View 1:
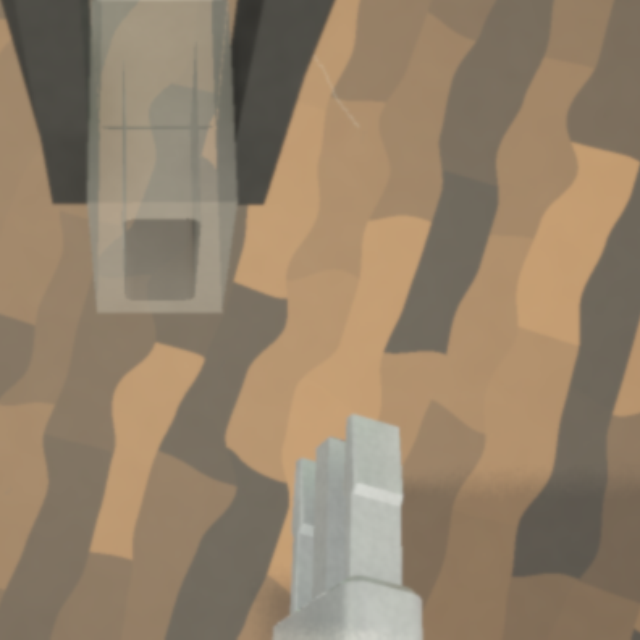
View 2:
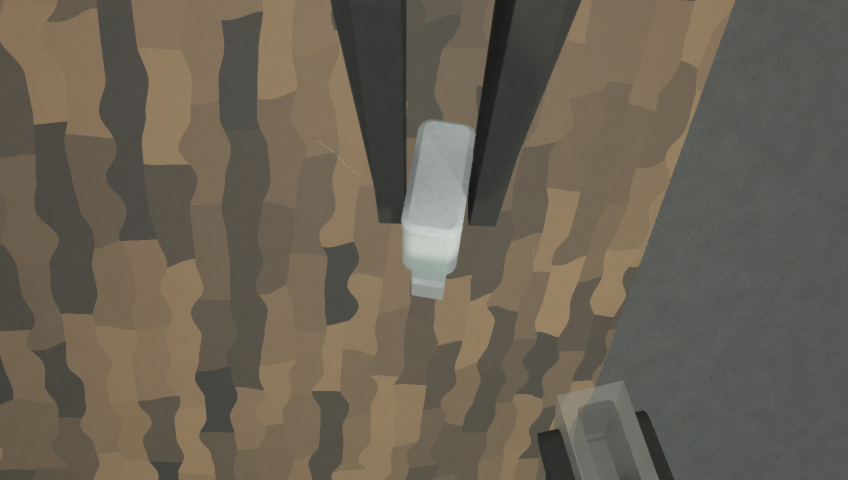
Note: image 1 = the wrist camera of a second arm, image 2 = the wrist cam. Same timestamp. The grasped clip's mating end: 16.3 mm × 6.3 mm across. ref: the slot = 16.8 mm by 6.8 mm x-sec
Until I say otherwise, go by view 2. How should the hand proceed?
Tilt the grasped clip's tail end 8 deg left and 8 deg away from the camera, pivoting on its tip. Turn it 20 deg counterclockwise, as seen from its tail end. Shift the grasped clip 31.1 mm right and 36.4 mm towards the camera. Then guide it straight in.

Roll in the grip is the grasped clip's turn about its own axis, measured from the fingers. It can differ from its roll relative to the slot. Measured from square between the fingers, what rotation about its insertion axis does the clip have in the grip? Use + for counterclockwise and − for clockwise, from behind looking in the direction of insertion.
-8°
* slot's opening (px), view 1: [160, 262]
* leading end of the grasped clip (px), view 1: [345, 445]
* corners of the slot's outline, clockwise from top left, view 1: [122, 218], [201, 218], [194, 300], [125, 300]
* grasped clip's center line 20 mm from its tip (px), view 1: [343, 606]
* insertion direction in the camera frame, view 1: [0.00, -0.89, 0.45]
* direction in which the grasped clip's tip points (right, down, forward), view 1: [0.12, -0.80, 0.59]
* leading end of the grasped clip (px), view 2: [432, 263]
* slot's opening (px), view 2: [609, 448]
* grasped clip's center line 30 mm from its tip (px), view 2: [438, 195]
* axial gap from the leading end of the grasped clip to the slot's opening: 4.0 mm
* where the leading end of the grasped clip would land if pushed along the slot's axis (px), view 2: [434, 272]
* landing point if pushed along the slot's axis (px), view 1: [343, 414]
